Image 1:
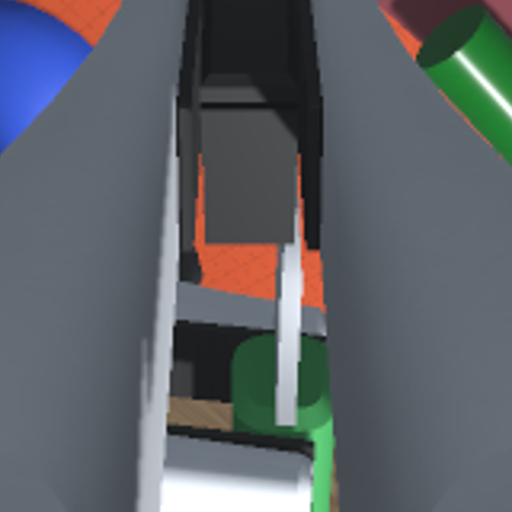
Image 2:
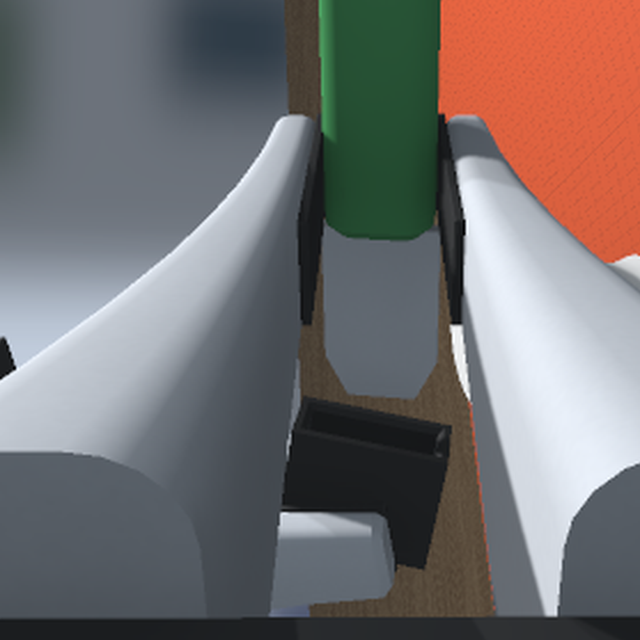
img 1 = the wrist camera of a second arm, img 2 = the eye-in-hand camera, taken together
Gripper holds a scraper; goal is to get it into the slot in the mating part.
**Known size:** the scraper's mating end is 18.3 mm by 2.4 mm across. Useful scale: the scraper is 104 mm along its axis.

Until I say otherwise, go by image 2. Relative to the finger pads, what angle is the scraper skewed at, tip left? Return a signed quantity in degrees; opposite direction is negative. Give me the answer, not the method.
0
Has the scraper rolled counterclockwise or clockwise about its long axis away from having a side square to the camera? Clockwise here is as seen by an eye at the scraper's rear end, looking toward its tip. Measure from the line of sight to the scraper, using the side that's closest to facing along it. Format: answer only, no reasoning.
Clockwise
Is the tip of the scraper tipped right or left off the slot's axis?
Right
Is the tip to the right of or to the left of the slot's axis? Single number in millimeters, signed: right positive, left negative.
+0.3
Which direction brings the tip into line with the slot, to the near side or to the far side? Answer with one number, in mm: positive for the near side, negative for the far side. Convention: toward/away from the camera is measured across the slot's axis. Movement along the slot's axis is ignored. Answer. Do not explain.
+5.0
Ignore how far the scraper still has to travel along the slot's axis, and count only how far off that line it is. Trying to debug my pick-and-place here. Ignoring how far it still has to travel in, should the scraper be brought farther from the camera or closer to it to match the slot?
Closer
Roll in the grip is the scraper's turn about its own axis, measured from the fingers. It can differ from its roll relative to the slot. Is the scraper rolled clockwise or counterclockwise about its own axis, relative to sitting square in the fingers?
Clockwise
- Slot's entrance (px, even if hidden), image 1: (249, 158)
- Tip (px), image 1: (292, 176)
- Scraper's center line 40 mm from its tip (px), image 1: (282, 414)
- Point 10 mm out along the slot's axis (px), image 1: (249, 216)
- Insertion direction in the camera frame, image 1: [0.00, -0.77, -0.63]
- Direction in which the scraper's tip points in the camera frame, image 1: [0.02, -0.86, -0.51]
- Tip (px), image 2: (381, 394)
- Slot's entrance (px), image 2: (373, 428)
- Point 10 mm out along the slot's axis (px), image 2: (382, 378)
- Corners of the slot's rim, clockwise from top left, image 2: (313, 405), (438, 431), (436, 452), (307, 425)
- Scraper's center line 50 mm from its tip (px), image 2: (380, 114)
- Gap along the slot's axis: 3.2 mm
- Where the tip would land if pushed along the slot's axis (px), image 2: (378, 410)
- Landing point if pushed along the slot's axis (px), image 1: (292, 157)
